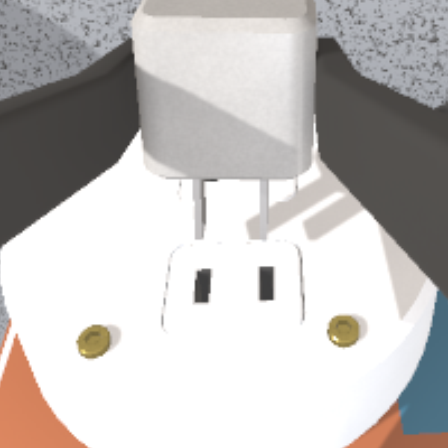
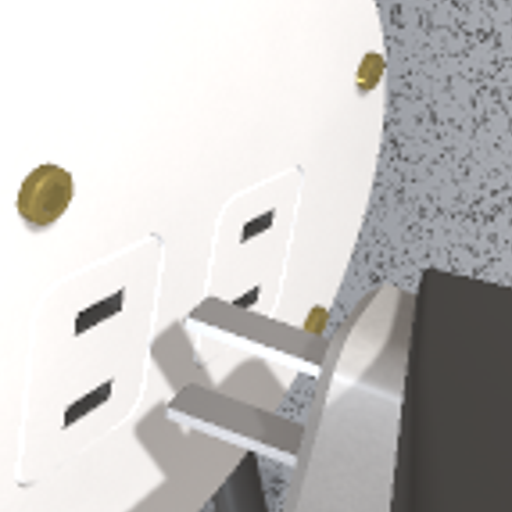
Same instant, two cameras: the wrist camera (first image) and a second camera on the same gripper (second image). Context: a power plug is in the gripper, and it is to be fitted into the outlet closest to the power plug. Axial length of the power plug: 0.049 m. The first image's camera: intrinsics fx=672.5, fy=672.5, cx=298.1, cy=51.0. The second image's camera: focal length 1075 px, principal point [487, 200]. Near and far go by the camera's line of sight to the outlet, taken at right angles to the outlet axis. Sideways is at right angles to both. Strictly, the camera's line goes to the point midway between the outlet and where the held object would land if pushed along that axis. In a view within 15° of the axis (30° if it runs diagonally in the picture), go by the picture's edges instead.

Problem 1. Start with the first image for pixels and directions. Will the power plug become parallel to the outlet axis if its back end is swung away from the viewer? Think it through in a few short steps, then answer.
Leading end at [232, 230]
30 mm back along its center line: [229, 100]
If it were straight, that would be at [222, 116]
The difference has a component of 17.8 px away from the viewer
At about 3.54 px/mm, that's 17.8 / 3.54 = 5.0 mm
Its back end leans asin(5.0 / 30) = 10° that way, so its leading end points toward the viewer
Final answer: no
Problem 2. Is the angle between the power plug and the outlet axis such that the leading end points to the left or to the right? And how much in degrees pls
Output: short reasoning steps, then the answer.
Leading end at [232, 230]
30 mm back along its center line: [229, 100]
If it were straight, that would be at [222, 116]
The difference has a component of 8.1 px to the right
At about 5.61 px/mm, that's 8.1 / 5.61 = 1.4 mm
Its back end leans asin(1.4 / 30) = 3° that way, so its leading end points to the left
Final answer: 3 degrees left
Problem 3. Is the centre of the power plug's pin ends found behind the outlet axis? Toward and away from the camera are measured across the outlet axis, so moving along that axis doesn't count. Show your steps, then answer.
The first image: leading end at [232, 230], outlet at [234, 284]
The second image: leading end at [185, 355], outlet at [94, 358]
Let g be the gap along the axis, d the offset away from the first image's camera, and s the offset to the right in the first image
s ≈ 0.5 mm
In the first image it looks 10.3 mm out along the axis: 0.59 g + 0.8 d = 10.3
In the second image it looks 9.0 mm out along the axis: 0.87 g + 0.34 d + 0.36 s = 9.0
Solving: g = 7.2 mm, d = 7.6 mm
Final answer: yes
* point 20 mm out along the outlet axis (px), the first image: [228, 215]
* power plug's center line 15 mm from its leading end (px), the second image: [300, 398]
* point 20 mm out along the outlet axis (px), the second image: [238, 429]
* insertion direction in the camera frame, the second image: [-0.90, -0.36, 0.26]
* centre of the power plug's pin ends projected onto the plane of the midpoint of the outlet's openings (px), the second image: [136, 331]
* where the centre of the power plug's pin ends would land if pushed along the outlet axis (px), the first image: [234, 254]
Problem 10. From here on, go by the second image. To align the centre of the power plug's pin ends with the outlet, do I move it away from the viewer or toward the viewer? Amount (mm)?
5.6 mm toward
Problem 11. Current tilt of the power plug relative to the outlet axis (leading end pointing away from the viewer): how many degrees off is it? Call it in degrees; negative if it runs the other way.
-9
